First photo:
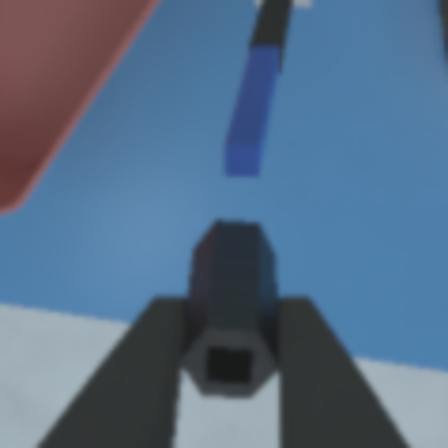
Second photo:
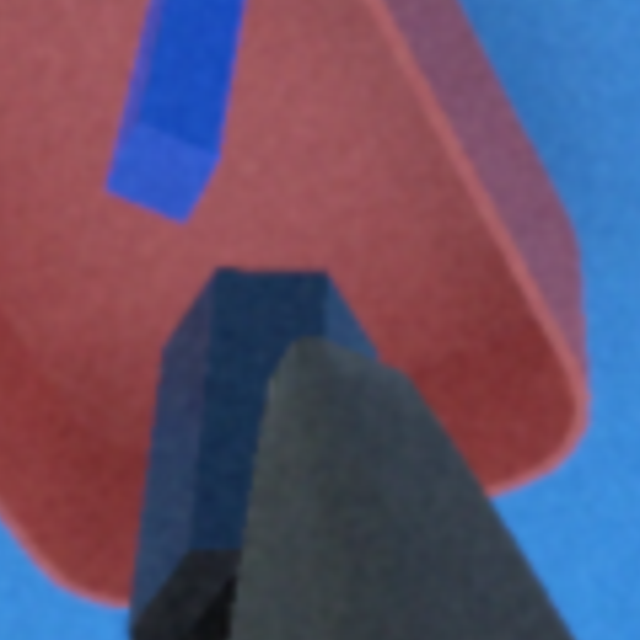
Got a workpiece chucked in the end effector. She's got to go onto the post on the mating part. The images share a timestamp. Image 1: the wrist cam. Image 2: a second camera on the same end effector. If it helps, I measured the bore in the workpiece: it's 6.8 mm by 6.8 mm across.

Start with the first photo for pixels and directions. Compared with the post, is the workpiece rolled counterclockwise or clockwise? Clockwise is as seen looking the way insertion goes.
clockwise
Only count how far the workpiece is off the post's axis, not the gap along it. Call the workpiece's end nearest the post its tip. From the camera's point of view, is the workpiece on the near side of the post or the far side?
The far side.
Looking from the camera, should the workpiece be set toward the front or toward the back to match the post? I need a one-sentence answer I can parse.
It should be set toward the front.
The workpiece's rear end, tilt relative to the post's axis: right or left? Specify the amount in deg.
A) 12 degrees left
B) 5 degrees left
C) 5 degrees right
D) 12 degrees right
C
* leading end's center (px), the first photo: [234, 251]
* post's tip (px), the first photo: [241, 161]
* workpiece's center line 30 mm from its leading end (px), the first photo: [229, 365]
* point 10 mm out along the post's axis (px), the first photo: [235, 187]
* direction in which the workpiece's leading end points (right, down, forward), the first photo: [0.00, -0.61, 0.79]
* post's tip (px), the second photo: [161, 174]
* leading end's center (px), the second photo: [270, 346]
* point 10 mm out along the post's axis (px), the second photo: [145, 253]
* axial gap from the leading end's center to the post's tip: 14.7 mm
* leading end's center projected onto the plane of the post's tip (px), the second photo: [285, 224]
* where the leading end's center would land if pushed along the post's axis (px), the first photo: [243, 208]
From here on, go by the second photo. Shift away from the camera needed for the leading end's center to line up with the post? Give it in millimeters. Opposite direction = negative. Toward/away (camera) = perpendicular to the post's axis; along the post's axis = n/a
-2.5
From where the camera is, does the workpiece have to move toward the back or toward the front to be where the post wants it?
front
